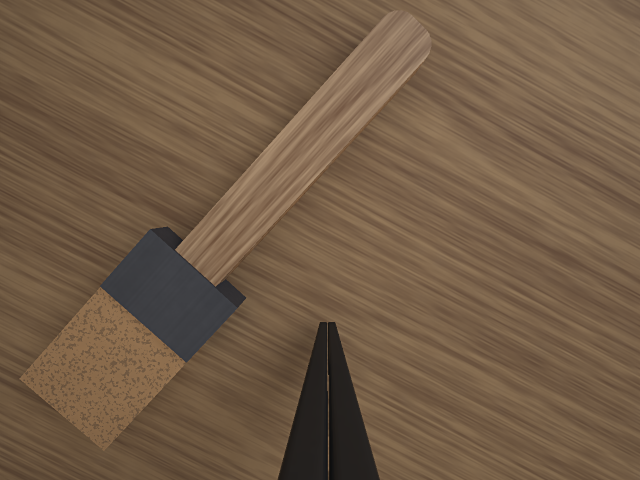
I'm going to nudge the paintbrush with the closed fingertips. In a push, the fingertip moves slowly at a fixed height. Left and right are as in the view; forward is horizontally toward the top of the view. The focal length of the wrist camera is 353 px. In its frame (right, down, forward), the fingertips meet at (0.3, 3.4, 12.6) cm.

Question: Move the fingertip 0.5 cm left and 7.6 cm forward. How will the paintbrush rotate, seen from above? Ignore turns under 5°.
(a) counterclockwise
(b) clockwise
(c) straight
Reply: a
